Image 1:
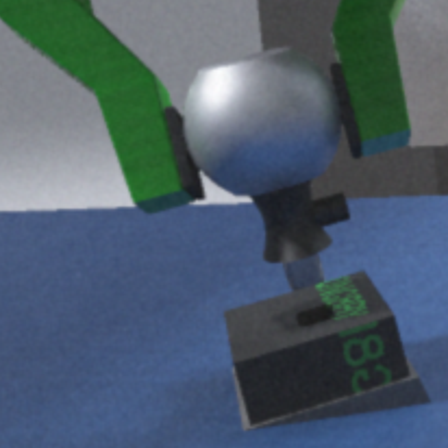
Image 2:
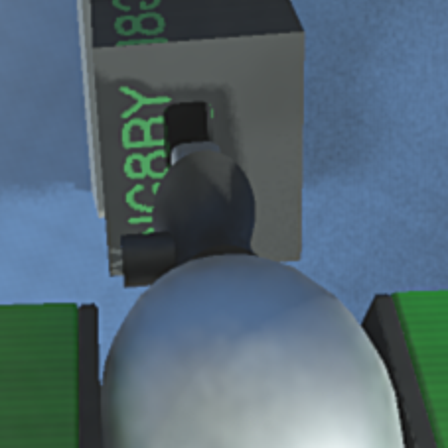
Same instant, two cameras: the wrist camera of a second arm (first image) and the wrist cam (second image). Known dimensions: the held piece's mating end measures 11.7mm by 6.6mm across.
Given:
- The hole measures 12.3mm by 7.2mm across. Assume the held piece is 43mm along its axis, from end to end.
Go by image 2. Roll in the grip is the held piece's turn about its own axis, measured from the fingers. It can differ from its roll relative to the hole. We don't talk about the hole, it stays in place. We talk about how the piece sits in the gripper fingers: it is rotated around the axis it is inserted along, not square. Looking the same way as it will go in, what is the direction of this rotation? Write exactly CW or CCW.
CCW
